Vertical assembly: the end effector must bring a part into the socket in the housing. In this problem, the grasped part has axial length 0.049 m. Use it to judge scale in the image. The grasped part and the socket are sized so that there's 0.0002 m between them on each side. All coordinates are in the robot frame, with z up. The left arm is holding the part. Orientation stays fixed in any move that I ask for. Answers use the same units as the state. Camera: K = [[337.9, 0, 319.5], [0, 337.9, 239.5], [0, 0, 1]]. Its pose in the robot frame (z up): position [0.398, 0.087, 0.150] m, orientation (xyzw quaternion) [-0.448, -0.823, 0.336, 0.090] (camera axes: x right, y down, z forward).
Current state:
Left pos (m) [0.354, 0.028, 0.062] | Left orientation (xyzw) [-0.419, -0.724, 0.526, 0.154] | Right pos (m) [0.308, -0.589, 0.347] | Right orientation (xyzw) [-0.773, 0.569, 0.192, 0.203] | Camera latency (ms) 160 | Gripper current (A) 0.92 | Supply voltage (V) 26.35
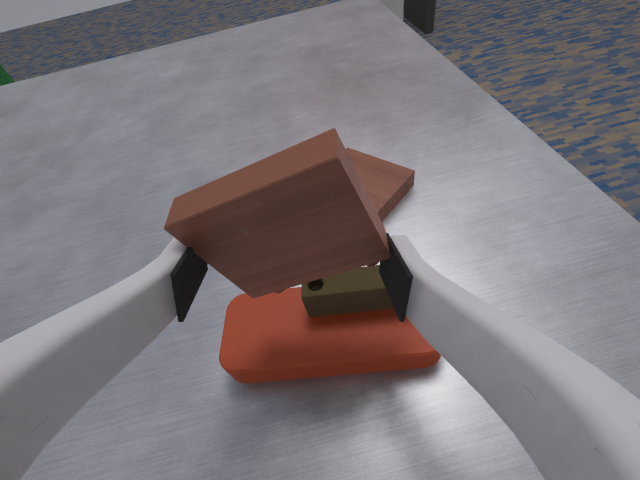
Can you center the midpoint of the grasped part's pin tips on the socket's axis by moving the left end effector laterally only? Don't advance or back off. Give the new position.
[0.341, 0.033, 0.062]
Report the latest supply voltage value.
26.35 V
